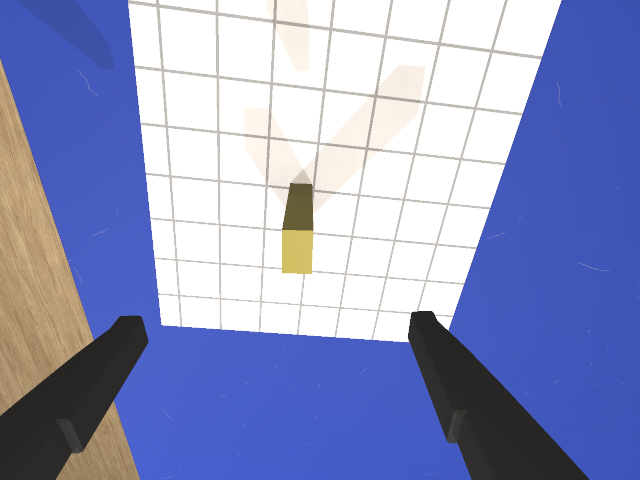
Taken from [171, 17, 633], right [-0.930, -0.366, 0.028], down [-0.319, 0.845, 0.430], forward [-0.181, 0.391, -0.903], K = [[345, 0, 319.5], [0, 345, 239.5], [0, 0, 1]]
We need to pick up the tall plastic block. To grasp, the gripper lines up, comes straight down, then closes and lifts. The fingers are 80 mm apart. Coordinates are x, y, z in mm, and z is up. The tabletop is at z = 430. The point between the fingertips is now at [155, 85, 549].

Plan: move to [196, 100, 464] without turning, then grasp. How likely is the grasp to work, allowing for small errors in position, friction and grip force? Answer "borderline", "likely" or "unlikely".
unlikely

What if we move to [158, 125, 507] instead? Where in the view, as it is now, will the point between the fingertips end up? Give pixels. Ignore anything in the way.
[254, 329]

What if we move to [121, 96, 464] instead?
[343, 258]
